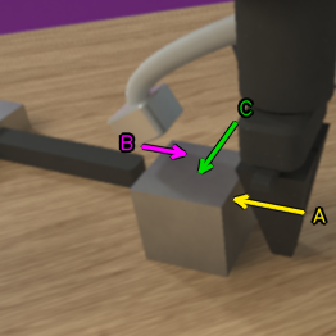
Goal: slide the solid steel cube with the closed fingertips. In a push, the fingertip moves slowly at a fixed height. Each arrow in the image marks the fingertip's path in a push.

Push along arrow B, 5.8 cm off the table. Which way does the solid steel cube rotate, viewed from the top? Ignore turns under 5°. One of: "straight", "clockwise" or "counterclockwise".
clockwise
